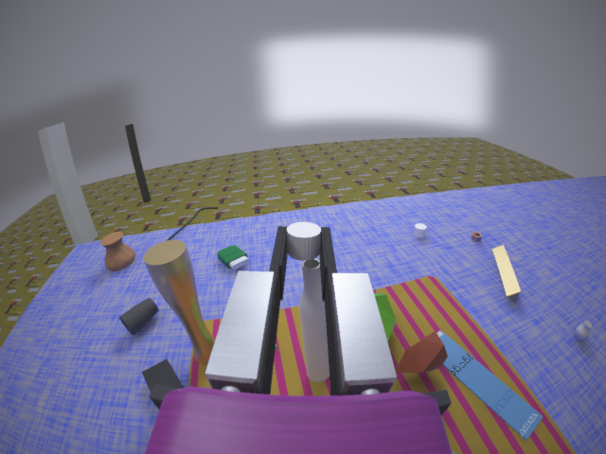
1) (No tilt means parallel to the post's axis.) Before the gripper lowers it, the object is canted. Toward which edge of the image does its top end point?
Right
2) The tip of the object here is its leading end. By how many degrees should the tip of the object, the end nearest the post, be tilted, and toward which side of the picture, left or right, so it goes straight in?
5° to the right
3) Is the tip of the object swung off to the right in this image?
No.
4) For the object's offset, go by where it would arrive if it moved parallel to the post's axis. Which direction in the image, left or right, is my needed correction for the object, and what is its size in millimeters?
Right, 4.1 mm
